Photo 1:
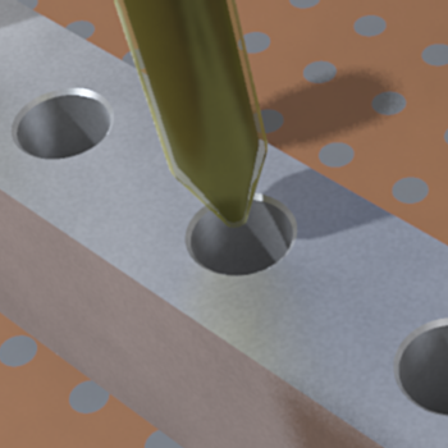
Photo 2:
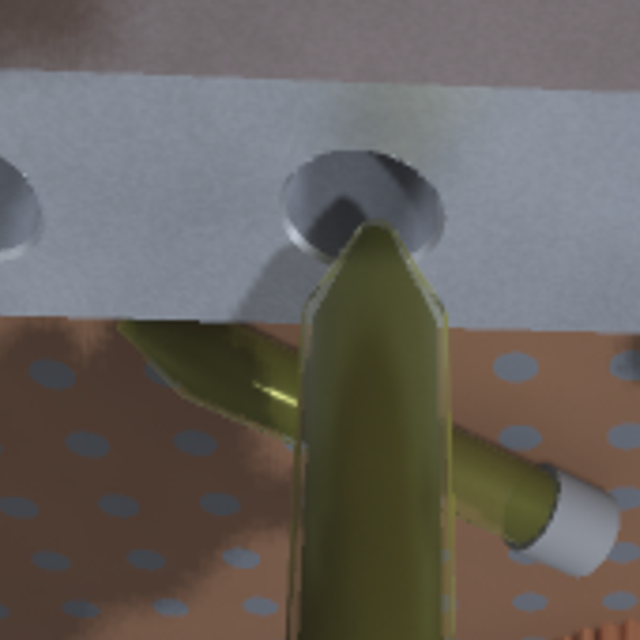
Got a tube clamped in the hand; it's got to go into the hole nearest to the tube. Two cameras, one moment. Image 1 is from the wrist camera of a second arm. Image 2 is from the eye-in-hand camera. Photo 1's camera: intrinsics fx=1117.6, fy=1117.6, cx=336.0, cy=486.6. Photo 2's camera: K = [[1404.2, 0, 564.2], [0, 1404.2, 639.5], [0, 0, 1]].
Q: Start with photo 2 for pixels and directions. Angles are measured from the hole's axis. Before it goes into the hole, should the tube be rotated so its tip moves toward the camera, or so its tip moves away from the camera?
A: It should be rotated so its tip moves toward the camera.
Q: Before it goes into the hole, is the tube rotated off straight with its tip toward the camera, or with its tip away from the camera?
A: It's rotated with its tip away from the camera.
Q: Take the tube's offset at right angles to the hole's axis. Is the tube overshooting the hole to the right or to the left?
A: right
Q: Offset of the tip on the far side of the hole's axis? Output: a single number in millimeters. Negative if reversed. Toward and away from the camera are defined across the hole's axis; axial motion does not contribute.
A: 0.6
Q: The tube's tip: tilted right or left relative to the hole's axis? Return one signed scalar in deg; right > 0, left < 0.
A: -2
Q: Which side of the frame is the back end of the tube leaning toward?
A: Right
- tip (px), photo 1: (235, 218)
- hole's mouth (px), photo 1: (241, 233)
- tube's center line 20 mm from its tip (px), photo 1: (207, 114)
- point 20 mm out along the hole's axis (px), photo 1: (221, 130)
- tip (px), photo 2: (376, 231)
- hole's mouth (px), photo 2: (362, 214)
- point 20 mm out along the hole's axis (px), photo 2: (350, 363)
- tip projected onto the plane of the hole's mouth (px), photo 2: (377, 220)
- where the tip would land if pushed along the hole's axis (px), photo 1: (237, 226)
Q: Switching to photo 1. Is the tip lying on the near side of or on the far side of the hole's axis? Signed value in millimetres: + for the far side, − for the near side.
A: 1.7
